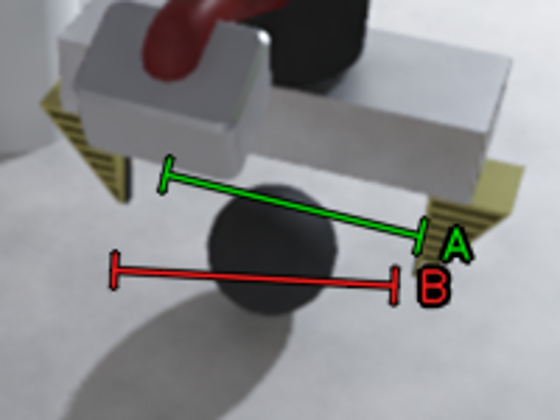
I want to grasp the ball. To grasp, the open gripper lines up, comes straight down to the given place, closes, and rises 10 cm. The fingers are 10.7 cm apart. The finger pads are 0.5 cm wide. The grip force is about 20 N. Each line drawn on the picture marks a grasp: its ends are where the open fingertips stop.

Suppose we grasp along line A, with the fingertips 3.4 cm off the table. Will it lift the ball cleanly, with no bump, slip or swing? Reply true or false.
false
